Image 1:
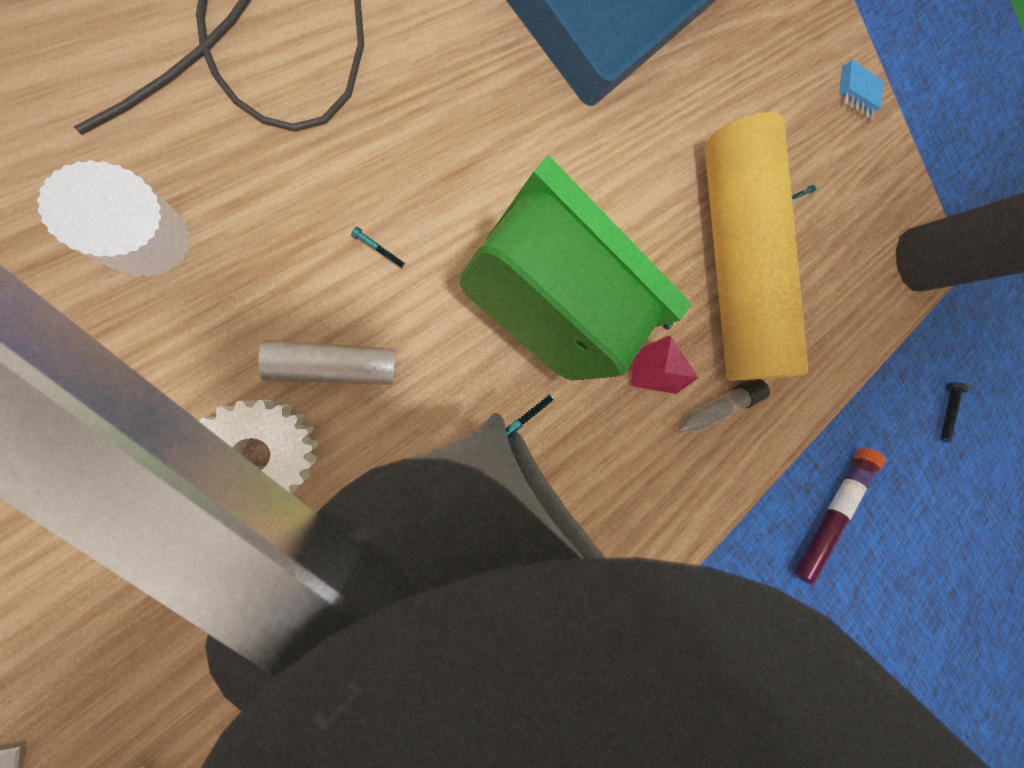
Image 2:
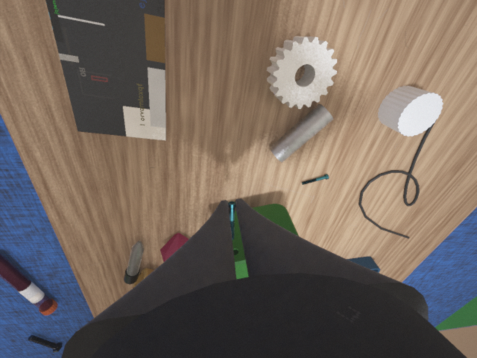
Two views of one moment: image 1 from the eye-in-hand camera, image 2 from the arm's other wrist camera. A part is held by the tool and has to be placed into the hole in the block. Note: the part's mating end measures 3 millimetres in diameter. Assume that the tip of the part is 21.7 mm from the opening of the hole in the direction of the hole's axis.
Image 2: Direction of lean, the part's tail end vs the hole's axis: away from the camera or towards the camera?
Away

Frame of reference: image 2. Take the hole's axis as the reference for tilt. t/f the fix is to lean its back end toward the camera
true

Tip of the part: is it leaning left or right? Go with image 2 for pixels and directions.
Left.

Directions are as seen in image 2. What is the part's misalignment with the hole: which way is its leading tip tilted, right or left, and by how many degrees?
Left, 13 degrees

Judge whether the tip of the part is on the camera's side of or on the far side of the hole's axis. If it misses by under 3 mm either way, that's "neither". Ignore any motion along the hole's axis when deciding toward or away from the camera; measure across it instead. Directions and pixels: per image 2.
Camera's side

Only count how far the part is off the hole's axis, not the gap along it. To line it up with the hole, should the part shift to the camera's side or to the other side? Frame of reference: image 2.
the other side
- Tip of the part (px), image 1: [551, 397]
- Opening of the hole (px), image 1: [581, 345]
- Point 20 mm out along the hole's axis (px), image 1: [547, 393]
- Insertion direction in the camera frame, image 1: [0.58, -0.78, 0.23]
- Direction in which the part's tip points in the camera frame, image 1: [0.78, -0.63, 0.00]
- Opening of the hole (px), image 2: [235, 251]
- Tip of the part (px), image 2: [231, 238]
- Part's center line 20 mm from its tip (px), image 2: [232, 206]
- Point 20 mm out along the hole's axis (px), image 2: [230, 231]
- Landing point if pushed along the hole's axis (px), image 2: [237, 260]
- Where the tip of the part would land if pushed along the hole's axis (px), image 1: [590, 341]

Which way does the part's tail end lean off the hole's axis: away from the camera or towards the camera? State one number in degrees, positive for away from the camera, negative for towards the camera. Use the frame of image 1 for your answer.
12

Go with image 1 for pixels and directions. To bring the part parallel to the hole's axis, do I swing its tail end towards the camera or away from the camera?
Towards
